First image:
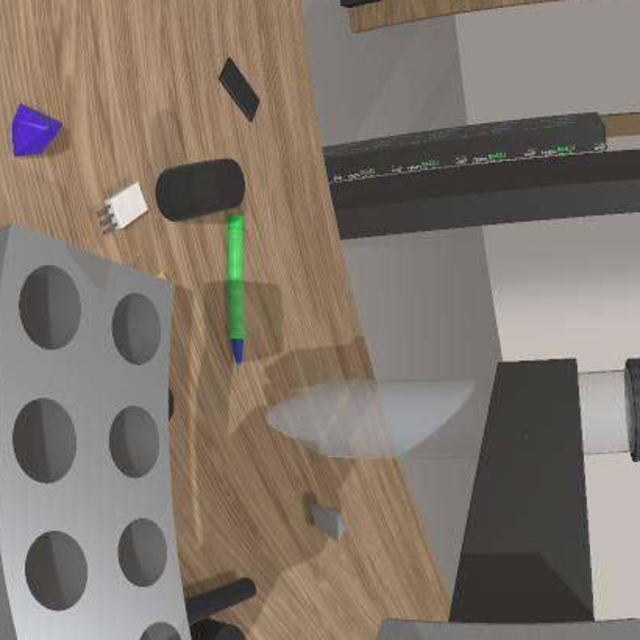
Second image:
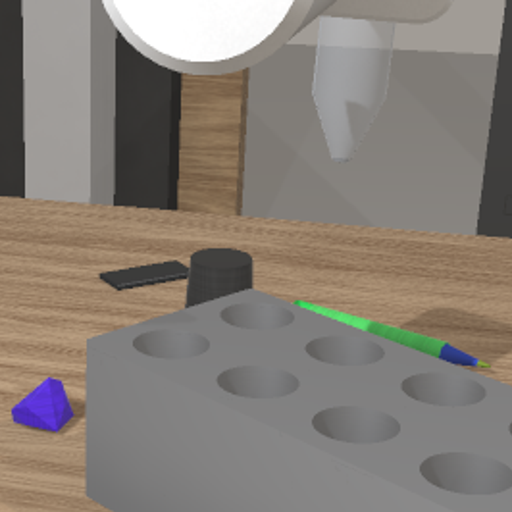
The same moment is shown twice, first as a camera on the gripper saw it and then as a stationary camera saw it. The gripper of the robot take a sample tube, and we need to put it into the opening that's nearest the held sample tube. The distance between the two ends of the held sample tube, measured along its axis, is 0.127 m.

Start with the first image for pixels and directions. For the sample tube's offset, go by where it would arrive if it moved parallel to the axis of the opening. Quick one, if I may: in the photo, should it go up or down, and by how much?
Down, 13 mm
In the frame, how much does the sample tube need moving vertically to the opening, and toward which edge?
13 mm, toward the bottom edge
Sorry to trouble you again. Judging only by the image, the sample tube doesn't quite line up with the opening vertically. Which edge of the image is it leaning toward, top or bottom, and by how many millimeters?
Top, 13 mm
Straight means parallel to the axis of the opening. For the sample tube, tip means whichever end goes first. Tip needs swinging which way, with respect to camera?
Away from the camera.
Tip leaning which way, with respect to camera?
Toward the camera.
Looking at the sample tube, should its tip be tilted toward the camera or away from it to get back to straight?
away
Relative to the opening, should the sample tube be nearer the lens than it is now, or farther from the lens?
Nearer
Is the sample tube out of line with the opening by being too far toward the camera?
No
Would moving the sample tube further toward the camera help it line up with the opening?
Yes
